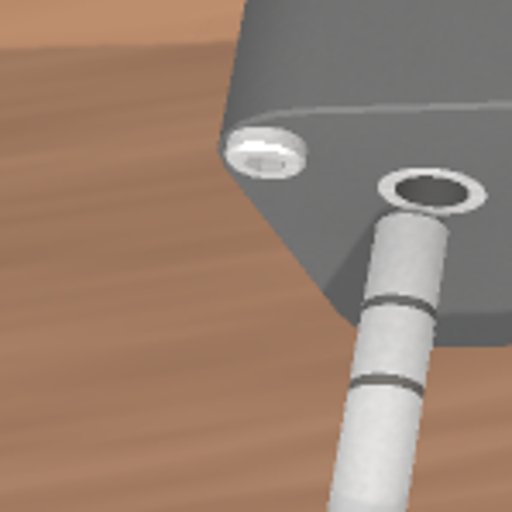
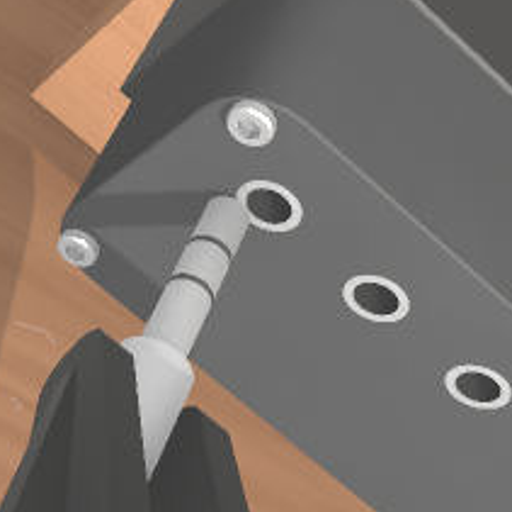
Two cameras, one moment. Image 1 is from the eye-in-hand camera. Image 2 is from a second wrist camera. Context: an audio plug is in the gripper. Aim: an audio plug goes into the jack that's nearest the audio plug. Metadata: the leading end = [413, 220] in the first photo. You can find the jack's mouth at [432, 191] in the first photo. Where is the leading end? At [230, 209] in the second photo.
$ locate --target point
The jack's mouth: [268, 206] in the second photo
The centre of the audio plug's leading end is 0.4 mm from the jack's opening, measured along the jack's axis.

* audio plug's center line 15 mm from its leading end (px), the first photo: [389, 371]
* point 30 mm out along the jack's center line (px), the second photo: [194, 371]
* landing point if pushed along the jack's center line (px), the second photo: [231, 207]
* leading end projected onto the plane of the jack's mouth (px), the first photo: [414, 215]
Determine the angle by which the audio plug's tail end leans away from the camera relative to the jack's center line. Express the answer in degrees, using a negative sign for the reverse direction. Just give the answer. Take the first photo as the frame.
-2
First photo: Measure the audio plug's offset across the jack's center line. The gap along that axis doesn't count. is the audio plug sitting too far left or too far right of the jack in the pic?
too far left
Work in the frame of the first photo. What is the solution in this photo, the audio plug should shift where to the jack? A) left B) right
B
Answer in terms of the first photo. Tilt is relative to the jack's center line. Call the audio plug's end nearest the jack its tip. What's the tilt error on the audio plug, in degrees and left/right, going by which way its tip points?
2° right
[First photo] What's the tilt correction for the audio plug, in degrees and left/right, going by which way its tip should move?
2° left
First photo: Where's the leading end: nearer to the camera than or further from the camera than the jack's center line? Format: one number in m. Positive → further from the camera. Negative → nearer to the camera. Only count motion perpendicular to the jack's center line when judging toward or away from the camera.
0.0056
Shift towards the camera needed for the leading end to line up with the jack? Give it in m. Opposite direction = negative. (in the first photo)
0.0056
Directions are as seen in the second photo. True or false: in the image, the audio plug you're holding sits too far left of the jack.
True
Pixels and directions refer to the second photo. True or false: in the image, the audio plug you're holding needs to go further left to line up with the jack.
False
